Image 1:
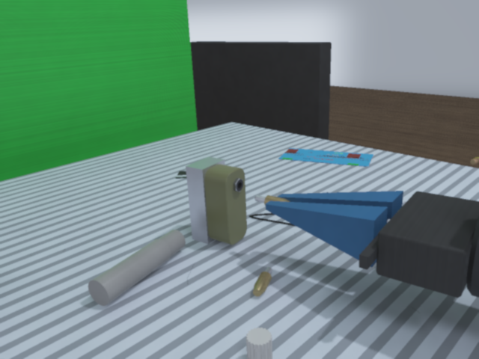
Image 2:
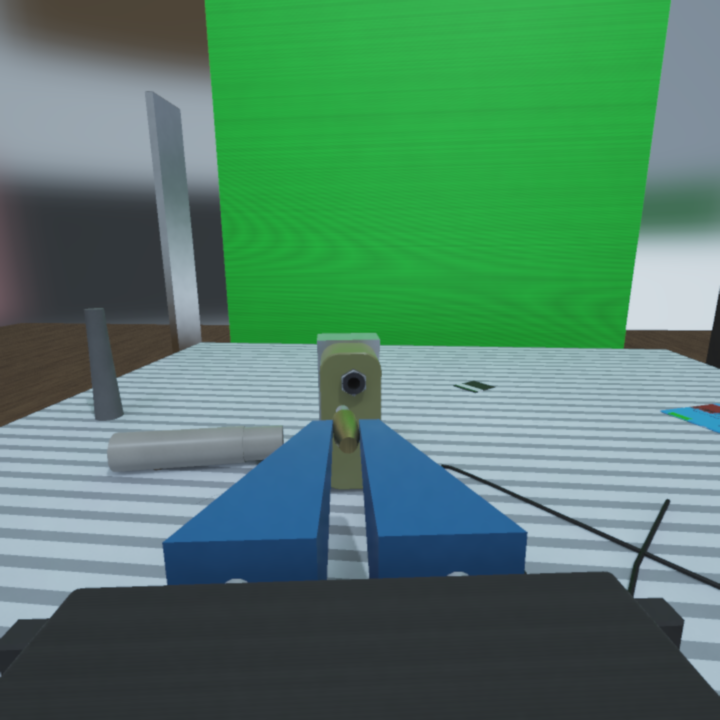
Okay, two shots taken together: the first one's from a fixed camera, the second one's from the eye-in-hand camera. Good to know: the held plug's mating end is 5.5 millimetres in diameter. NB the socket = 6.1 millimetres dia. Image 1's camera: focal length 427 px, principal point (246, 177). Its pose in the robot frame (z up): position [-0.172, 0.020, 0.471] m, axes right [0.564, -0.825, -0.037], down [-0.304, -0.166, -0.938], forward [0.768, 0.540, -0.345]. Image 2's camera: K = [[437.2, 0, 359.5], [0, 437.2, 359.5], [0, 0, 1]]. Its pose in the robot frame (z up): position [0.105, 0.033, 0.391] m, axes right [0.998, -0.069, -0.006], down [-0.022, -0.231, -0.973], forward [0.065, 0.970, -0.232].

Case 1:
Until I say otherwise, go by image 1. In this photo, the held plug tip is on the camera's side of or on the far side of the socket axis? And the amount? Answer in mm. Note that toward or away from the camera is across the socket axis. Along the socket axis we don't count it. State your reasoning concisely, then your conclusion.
Image 1: leading end at (256, 198), socket at (239, 185)
Image 2: leading end at (342, 410), socket at (353, 383)
Let g be the gap along the axis, d the offset away from image 1's camera, and s the offset downward in image 1
s ≈ 7.8 mm
In image 1 it looks 16.0 mm out along the axis: 0.83 g + 0.55 d - 0.01 s = 16.0
In image 2 it looks -7.0 mm across the axis (right is positive): 0.81 d - 0.59 s = -7.0
Solving: g = 21.3 mm, d = -3.0 mm
Answer: camera's side, 3.0 mm
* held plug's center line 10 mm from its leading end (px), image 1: (266, 200)
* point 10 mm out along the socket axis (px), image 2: (355, 389)
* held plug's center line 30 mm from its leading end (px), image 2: (347, 441)
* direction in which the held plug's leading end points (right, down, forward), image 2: [-0.10, -0.25, 0.96]
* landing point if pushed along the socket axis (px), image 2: (341, 395)
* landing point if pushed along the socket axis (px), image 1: (236, 193)
